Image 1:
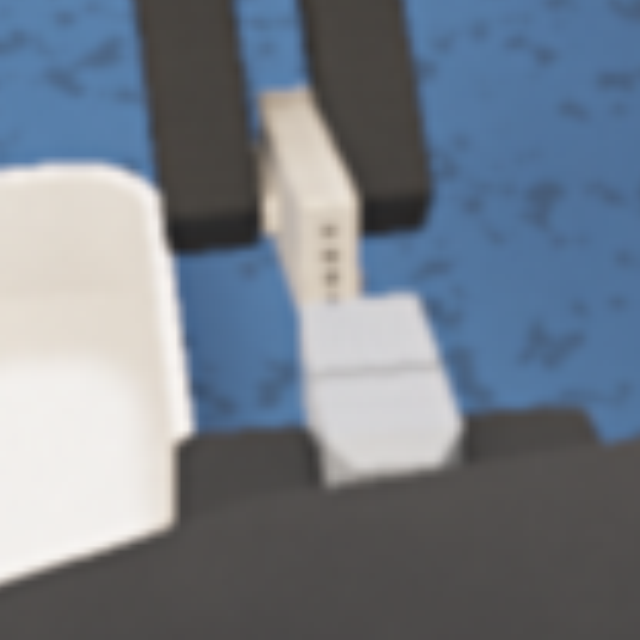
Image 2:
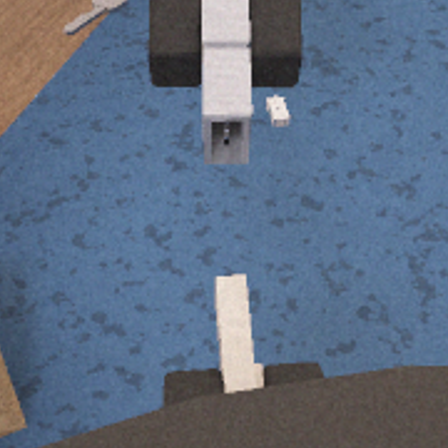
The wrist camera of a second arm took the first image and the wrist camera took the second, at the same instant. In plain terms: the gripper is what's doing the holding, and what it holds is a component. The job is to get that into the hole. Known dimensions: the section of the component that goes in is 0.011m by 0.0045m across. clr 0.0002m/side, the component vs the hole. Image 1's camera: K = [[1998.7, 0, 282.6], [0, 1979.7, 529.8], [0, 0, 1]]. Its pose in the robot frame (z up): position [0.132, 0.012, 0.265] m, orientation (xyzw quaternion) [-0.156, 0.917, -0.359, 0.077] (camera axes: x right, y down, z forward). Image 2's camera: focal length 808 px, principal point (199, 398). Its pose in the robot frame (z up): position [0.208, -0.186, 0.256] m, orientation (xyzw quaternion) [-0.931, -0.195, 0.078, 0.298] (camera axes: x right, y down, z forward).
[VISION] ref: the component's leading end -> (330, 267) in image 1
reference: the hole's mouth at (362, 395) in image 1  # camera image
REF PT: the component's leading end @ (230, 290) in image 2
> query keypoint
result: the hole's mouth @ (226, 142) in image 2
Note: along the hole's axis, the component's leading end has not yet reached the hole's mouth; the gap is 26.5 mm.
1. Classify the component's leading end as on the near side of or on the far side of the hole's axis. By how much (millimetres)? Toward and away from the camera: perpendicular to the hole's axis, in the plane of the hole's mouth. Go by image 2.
Near side, 0.2 mm
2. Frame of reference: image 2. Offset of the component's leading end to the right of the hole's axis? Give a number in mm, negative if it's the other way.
0.0
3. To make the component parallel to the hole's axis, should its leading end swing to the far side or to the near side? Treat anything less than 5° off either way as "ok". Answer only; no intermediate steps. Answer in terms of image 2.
ok
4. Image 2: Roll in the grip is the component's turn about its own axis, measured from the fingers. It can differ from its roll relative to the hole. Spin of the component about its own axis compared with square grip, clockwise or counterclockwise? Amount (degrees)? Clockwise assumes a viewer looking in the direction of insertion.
0.0°
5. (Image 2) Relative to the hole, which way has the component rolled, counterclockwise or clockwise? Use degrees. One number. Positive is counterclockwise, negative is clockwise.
0.0
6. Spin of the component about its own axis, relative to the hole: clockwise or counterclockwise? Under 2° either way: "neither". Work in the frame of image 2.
neither
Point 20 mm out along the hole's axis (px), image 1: (338, 296)
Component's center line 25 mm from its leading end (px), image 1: (292, 169)
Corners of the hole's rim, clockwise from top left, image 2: (211, 121), (243, 121), (240, 160), (211, 161)
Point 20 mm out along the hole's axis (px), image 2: (229, 252)
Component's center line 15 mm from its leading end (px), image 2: (237, 381)
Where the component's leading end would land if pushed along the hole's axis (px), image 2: (227, 141)
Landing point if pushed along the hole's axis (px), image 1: (361, 392)
